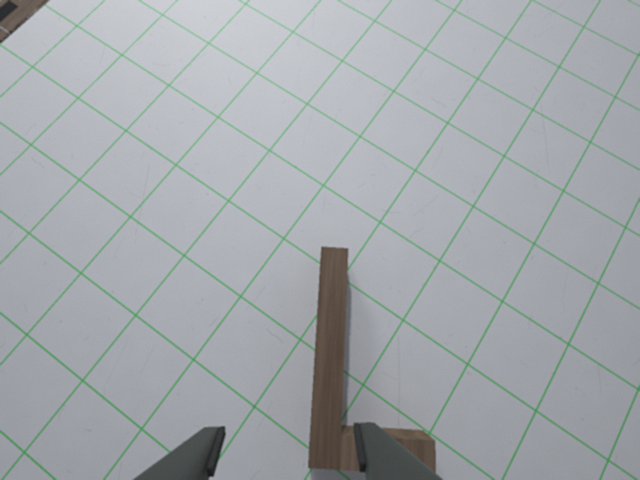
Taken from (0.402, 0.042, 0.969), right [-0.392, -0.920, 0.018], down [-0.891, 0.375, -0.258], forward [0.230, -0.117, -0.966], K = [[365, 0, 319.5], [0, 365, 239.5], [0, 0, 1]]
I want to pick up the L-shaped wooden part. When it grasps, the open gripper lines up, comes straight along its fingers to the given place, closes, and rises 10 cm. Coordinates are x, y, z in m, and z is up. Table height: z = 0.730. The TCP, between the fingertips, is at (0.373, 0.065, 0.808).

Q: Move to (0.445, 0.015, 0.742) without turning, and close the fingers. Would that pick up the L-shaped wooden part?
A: Yes.
